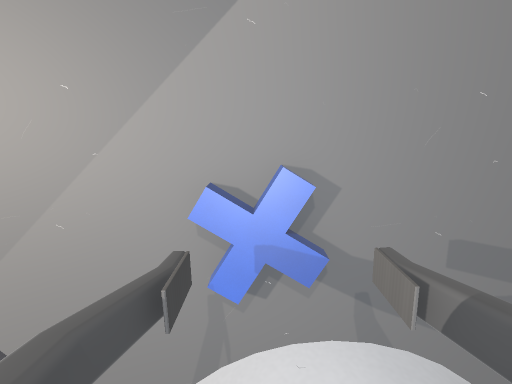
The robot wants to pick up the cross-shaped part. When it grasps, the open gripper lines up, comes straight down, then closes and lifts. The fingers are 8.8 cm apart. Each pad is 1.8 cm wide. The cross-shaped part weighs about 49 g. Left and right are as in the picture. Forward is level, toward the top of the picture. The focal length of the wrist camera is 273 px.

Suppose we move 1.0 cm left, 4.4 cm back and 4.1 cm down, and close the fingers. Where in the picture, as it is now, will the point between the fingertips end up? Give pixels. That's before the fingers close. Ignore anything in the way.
[259, 299]

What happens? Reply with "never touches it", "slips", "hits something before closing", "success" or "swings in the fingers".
slips

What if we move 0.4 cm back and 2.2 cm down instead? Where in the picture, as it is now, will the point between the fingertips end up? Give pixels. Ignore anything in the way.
[278, 255]

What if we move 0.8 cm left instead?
[264, 265]

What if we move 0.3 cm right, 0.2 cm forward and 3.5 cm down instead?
[282, 236]

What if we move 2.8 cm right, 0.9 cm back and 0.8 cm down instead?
[334, 275]

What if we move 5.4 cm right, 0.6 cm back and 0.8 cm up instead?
[399, 287]

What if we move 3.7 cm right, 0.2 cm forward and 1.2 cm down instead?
[351, 252]

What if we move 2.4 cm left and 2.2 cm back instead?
[233, 306]

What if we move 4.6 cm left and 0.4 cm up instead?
[185, 269]
